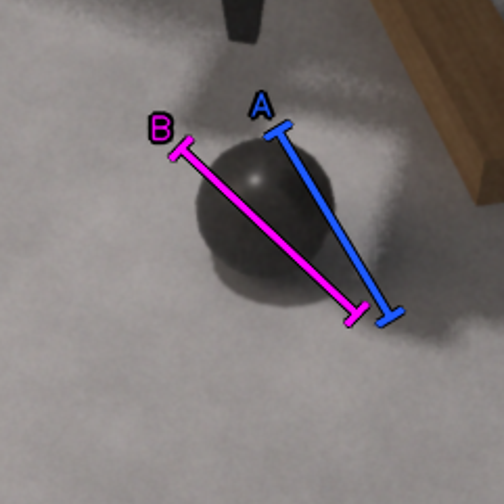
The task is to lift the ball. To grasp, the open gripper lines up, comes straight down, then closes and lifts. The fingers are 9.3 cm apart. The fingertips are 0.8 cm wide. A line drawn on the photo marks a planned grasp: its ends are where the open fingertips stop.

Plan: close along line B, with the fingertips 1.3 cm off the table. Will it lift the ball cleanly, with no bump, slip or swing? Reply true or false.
true
